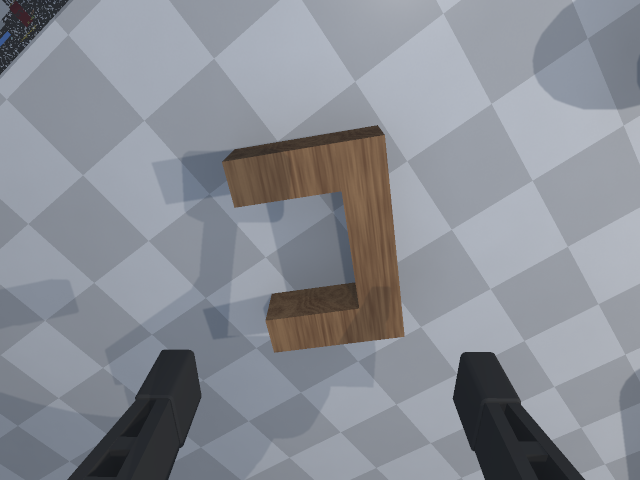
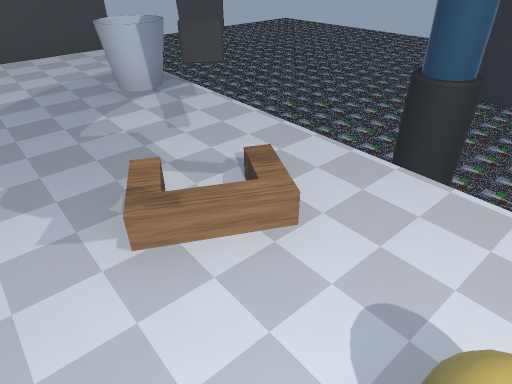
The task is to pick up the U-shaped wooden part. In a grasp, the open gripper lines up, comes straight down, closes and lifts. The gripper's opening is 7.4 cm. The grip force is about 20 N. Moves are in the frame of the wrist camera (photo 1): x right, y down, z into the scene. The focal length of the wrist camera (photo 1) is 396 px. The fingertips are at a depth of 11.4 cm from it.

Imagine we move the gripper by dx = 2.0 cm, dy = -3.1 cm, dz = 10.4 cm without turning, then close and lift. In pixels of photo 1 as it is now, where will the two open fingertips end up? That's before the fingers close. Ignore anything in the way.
(292, 254) and (427, 255)

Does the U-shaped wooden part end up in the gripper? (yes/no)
yes

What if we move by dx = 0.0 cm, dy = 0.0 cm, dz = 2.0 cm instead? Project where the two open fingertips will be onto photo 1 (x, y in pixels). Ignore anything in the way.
(216, 354) and (435, 355)

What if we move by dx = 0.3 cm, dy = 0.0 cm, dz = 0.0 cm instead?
(209, 374) and (466, 376)

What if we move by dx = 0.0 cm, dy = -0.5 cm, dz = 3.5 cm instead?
(226, 330) and (424, 331)

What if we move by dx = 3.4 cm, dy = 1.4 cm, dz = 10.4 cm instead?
(318, 335) and (453, 336)
